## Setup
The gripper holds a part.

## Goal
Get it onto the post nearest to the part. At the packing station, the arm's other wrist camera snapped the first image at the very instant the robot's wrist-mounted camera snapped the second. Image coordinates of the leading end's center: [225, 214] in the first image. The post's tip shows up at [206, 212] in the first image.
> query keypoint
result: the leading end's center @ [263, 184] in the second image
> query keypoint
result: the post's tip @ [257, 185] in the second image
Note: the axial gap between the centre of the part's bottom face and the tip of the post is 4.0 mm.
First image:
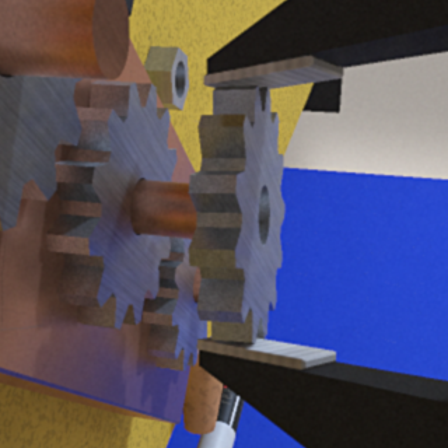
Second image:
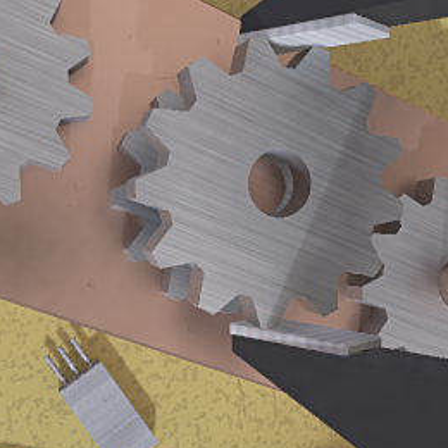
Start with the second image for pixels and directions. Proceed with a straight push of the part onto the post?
Not yet. Swing the part's rear end 4 deg up in the image, pivoting on its leading end. Then slide it straight on.
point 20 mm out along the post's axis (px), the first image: [301, 221]
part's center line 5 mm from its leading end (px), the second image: [273, 183]
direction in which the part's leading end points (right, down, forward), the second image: [-0.36, -0.02, 0.93]
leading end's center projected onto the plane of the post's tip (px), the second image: [256, 185]
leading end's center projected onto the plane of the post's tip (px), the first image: [207, 212]
